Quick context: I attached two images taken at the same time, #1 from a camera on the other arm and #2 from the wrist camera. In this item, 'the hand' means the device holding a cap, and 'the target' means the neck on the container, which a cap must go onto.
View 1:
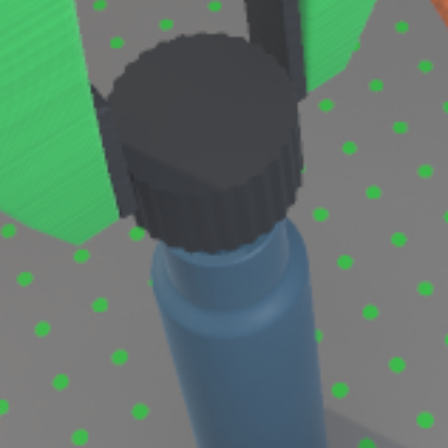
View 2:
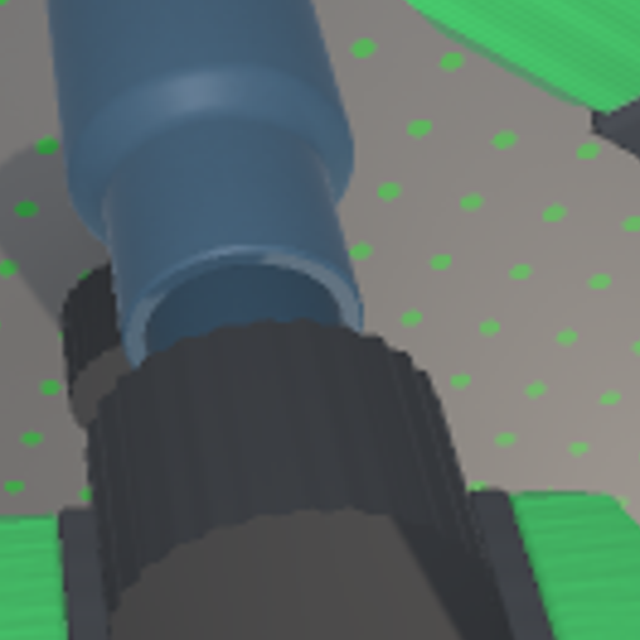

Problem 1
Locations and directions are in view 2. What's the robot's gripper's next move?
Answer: It's lined up and straight, so guide it straight on.
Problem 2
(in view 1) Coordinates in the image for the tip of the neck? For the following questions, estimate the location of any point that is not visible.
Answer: (218, 207)
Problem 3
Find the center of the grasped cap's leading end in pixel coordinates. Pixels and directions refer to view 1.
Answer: (211, 171)
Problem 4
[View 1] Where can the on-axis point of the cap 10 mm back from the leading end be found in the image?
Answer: (203, 126)
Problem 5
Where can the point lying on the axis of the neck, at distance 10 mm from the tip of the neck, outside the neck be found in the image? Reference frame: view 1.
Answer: (210, 166)
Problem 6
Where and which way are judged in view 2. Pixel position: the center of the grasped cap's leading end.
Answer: (262, 437)
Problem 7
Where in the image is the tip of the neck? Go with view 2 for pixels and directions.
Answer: (243, 332)
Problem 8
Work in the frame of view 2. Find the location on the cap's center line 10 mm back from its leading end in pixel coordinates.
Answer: (290, 574)
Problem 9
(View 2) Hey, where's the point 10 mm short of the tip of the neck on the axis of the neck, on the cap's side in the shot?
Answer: (267, 453)
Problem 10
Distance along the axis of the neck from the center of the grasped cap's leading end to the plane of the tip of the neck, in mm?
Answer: 8.7 mm
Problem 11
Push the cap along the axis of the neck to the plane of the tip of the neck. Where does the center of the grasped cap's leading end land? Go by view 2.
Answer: (241, 333)
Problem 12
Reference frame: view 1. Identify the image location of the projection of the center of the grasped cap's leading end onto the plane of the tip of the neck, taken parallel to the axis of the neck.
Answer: (218, 206)
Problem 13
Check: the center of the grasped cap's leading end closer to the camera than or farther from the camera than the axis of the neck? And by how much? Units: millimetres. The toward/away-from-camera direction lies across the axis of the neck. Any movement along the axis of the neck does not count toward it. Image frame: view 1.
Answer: 0.1 mm farther
